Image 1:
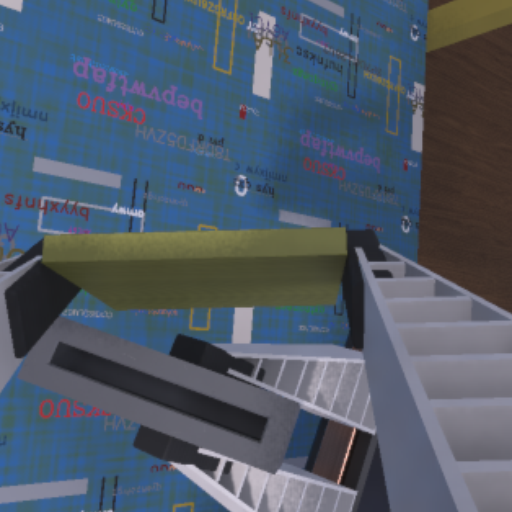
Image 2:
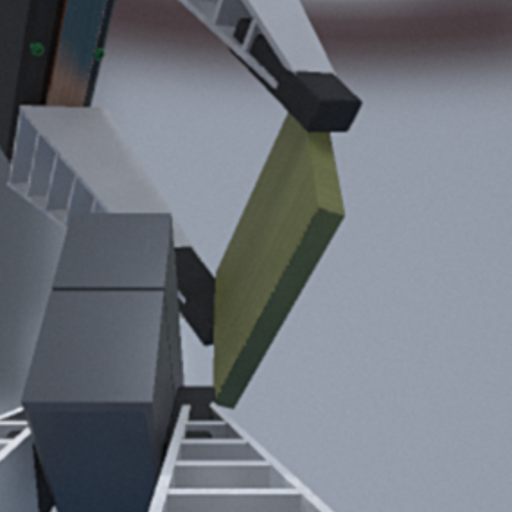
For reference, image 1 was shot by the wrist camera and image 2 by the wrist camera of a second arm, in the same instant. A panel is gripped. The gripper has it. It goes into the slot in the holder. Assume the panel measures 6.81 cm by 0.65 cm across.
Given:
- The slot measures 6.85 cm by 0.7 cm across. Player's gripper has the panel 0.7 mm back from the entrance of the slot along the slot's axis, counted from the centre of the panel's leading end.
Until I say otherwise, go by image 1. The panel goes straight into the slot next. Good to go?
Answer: No. Turn the panel 20.7 degrees clockwise, as seen from its tail end. Shift the panel 0.020 m to the left and 0.028 m toward the bottom of the picture. Then guide it straight in.

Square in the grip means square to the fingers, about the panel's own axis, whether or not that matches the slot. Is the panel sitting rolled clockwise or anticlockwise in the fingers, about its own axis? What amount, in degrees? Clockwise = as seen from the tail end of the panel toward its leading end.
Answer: 0.0 degrees
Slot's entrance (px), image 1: [156, 390]
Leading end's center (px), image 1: [225, 297]
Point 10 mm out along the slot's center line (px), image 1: [149, 387]
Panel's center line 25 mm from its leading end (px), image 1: [215, 279]
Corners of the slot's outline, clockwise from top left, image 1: [58, 341], [267, 417], [259, 441], [48, 362]
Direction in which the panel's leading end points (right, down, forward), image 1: [0.01, 0.29, 0.96]
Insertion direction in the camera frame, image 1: [0.01, 0.29, 0.96]
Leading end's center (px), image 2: [270, 322]
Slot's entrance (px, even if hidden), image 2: [140, 352]
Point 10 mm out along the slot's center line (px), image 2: [143, 326]
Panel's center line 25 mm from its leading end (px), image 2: [267, 260]
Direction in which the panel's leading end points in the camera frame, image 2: [0.00, 0.74, -0.68]
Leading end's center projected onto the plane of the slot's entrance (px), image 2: [270, 324]
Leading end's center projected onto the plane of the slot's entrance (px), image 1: [226, 298]
